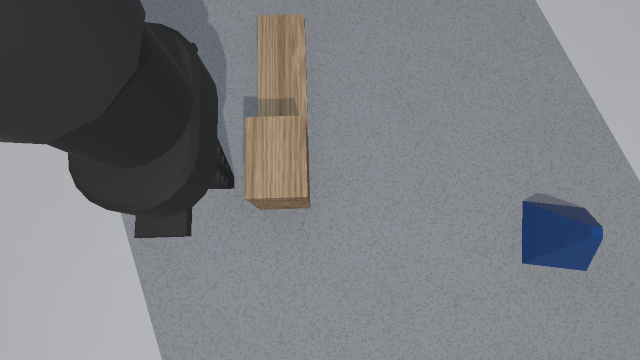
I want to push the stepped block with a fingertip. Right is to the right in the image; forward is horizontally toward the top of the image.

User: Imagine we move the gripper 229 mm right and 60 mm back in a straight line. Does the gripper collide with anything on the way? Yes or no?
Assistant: Yes
